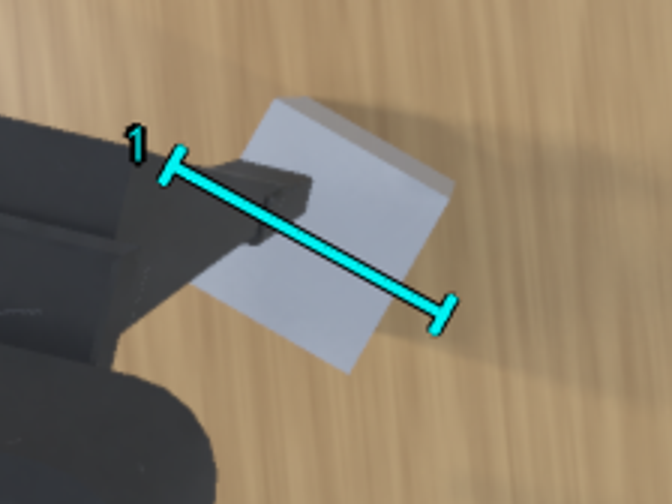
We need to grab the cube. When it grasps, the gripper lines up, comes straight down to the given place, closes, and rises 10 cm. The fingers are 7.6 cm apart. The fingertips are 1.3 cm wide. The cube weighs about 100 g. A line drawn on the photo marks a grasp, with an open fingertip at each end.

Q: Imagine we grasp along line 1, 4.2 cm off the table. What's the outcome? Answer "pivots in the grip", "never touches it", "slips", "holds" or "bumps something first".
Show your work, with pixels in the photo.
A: Open fingertips: (172, 165) and (443, 314)
Way in: clear.
The fingers overlap it by 0.6 cm from their tips.
Width at the pads: 4.8 cm
Once gripped, the pads press on it head-on.
Weight: about 100 g
Center of mass: (326, 224), 0.2 cm horizontally from the middle of where it's gripped
The pads can hold that.
Answer: holds
